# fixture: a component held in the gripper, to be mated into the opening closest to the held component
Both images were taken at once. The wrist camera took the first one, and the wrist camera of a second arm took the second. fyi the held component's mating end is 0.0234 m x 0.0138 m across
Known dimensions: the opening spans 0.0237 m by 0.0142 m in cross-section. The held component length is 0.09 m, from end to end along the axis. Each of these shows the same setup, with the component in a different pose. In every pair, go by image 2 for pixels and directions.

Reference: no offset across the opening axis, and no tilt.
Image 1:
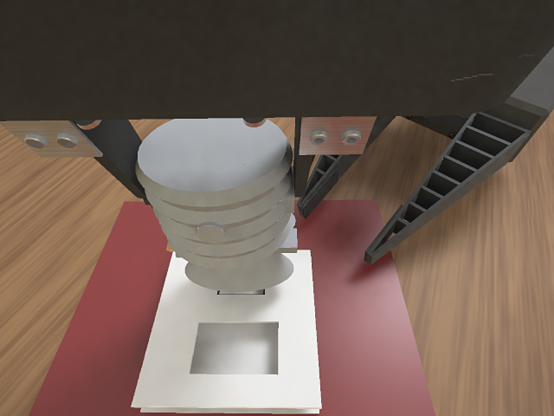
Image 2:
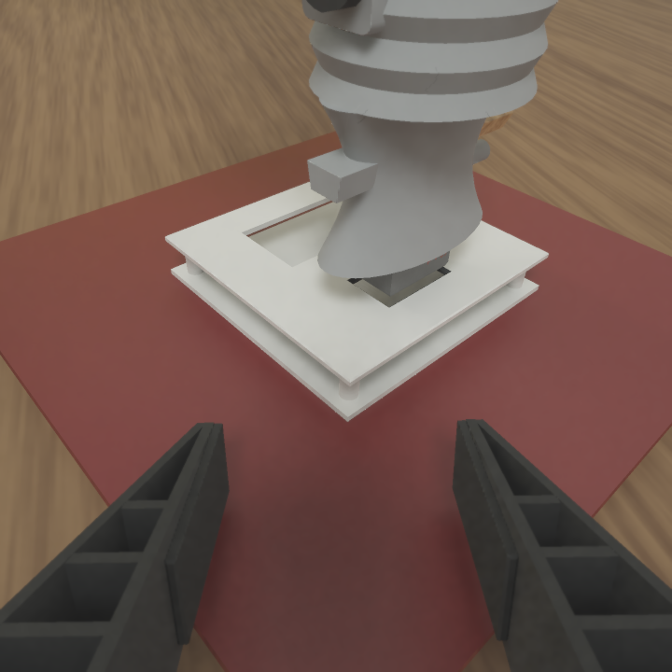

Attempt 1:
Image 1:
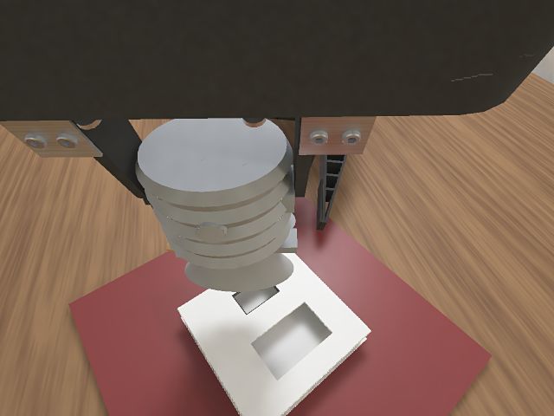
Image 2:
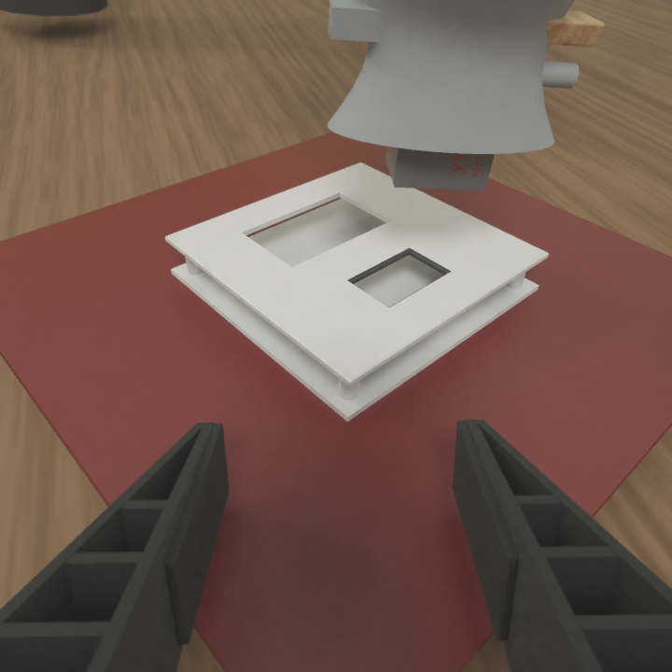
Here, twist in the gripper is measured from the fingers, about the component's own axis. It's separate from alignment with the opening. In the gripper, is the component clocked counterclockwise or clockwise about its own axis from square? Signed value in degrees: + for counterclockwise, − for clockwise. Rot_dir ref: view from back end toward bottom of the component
0

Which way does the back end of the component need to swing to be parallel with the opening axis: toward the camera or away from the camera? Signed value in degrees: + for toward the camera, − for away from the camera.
3

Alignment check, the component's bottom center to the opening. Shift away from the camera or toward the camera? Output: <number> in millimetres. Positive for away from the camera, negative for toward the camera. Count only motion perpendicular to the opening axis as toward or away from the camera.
-7

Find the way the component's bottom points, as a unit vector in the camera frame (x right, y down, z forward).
[-0.08, 0.78, 0.62]

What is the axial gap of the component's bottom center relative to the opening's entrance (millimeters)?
26
